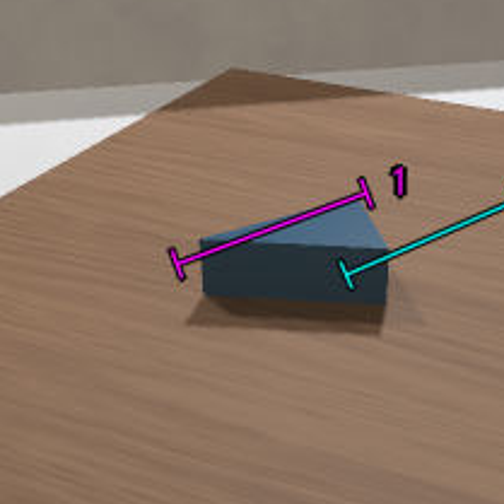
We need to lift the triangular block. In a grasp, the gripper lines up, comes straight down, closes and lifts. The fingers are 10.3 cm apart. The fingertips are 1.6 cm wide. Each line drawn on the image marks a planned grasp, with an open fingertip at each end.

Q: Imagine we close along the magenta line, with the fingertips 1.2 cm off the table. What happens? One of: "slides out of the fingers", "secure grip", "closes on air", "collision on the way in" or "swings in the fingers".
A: closes on air
